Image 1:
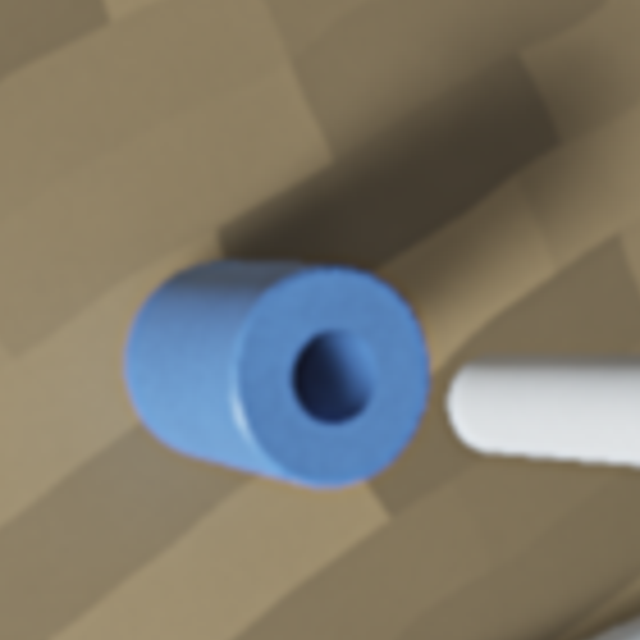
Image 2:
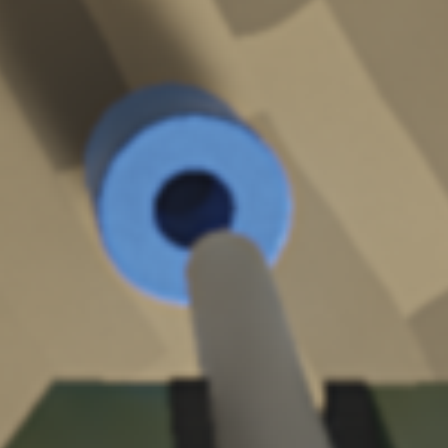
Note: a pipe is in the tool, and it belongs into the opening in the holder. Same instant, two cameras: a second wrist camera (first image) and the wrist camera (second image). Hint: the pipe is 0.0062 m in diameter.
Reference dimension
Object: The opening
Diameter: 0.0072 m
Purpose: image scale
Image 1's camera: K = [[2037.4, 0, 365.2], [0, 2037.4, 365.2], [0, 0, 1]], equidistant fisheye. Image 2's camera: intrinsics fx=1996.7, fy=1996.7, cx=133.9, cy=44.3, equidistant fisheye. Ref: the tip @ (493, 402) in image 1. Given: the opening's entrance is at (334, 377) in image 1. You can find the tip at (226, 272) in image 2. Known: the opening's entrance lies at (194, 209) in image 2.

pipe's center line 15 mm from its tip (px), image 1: (618, 407)
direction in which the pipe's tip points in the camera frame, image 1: [-0.42, 0.00, 0.91]
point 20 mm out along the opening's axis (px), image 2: (220, 255)
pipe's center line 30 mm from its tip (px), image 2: (256, 395)
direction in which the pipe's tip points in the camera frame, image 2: [-0.01, -0.13, 0.99]
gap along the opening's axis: 24 mm
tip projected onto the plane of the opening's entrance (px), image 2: (194, 214)
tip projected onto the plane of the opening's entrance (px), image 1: (329, 377)

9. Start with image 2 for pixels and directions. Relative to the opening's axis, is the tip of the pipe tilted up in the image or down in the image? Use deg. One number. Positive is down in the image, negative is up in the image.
-2

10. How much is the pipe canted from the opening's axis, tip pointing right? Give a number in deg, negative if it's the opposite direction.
3

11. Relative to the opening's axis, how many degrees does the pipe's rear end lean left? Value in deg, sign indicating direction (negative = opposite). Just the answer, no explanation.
3
